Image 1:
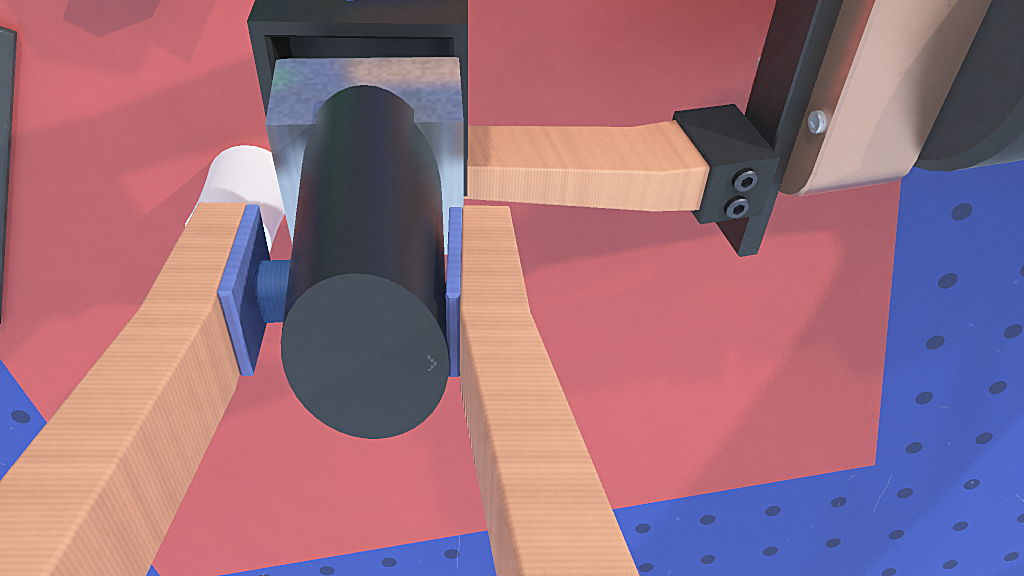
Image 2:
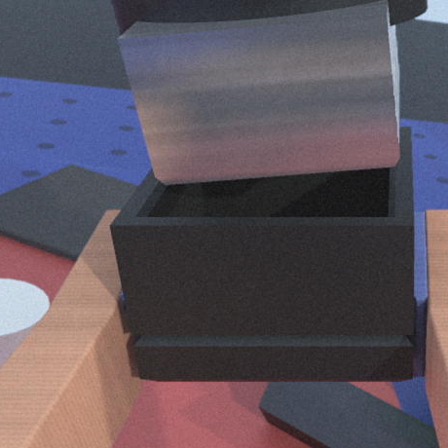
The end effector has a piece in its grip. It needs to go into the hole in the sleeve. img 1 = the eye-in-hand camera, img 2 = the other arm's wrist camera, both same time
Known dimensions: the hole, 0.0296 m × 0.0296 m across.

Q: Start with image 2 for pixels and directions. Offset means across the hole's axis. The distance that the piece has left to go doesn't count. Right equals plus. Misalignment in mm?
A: 1.8 mm
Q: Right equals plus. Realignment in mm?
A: -1.8 mm
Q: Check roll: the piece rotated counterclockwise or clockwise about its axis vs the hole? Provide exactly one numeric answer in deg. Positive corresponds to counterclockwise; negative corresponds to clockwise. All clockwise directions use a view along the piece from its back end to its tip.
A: 0
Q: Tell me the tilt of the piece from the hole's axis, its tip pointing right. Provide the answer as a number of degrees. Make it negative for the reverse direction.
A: 5
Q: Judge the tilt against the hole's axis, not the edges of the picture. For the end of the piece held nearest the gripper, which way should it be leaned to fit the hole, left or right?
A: right
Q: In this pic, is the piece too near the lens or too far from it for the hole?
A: Too near
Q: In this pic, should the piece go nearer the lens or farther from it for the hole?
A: Farther
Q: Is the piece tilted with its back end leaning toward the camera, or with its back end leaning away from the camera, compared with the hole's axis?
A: toward
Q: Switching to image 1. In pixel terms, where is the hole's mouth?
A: (367, 116)
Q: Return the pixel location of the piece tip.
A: (375, 125)
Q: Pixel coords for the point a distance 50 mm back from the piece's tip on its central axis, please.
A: (367, 364)
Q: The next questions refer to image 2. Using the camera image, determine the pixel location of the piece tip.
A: (292, 132)
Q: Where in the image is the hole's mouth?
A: (281, 169)
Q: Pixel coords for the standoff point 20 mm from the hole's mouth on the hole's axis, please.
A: (270, 18)
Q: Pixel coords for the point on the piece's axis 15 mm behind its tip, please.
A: (273, 16)
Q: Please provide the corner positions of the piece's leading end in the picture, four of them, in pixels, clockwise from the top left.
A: (211, 105), (395, 90), (394, 166), (165, 185)
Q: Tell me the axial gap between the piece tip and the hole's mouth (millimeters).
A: 5.9 mm
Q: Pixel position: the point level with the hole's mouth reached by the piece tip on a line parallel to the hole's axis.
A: (295, 174)
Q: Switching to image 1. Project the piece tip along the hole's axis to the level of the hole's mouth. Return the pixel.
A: (378, 106)
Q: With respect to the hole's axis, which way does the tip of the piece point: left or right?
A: left
